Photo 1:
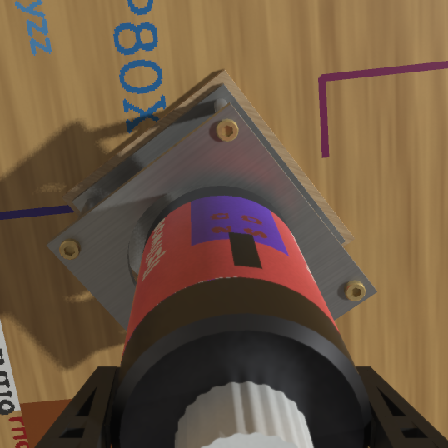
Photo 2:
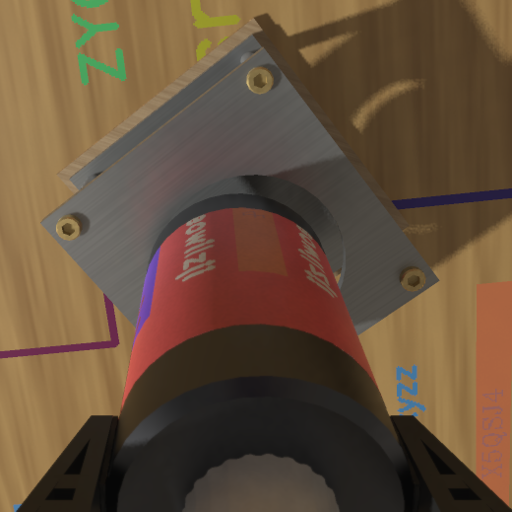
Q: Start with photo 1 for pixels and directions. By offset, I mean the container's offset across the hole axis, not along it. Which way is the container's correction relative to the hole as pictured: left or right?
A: Left
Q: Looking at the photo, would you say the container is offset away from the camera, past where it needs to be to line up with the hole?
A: No
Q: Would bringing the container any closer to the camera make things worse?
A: Yes
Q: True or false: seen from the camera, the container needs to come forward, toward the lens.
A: False
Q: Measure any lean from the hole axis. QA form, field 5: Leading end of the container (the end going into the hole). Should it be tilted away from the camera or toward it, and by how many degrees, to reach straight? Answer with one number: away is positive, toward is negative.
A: -2°
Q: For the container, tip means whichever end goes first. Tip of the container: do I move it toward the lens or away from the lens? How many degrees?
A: Toward the lens, 2°
